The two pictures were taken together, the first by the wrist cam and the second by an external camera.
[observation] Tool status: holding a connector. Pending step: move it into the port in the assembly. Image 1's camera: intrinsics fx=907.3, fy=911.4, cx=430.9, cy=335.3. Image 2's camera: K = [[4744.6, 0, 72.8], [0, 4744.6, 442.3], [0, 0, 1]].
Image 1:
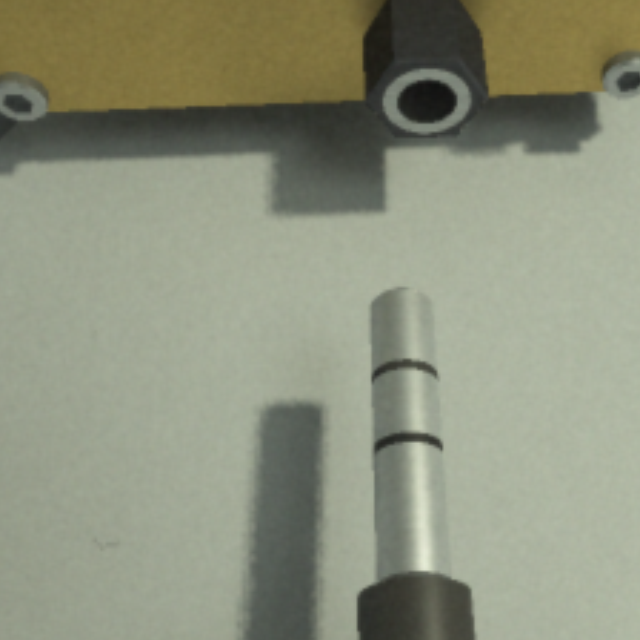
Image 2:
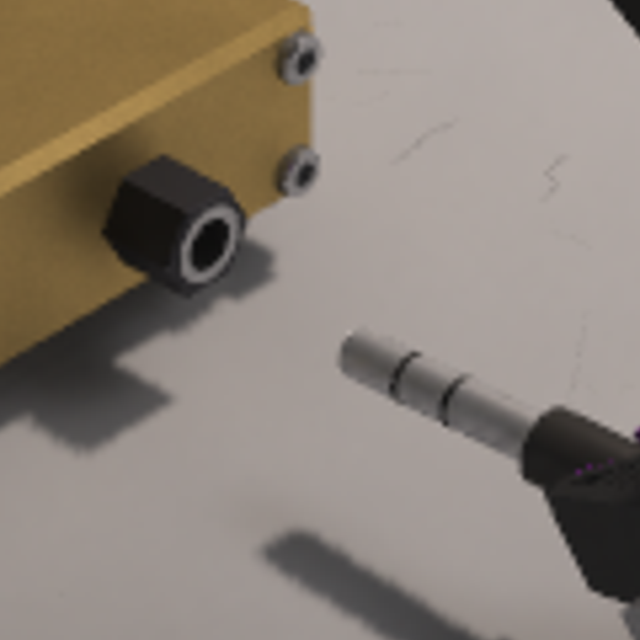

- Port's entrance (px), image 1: [427, 101]
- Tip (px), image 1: [401, 300]
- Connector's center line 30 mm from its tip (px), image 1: [414, 595]
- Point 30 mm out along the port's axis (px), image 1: [442, 323]
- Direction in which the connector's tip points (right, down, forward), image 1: [-0.06, -0.84, 0.55]
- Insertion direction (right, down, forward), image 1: [-0.05, -0.86, 0.51]
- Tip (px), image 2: [351, 349]
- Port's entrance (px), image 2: [209, 244]
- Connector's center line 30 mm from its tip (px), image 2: [547, 445]
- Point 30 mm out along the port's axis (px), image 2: [393, 344]
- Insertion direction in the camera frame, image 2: [-0.70, -0.42, 0.58]
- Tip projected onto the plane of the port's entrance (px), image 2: [186, 258]
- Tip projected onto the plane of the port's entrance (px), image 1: [392, 103]
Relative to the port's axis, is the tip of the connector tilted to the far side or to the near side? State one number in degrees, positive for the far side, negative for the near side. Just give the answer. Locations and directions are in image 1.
3
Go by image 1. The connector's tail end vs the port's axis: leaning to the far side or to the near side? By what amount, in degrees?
Near side, 3 degrees
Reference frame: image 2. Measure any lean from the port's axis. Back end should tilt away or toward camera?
away
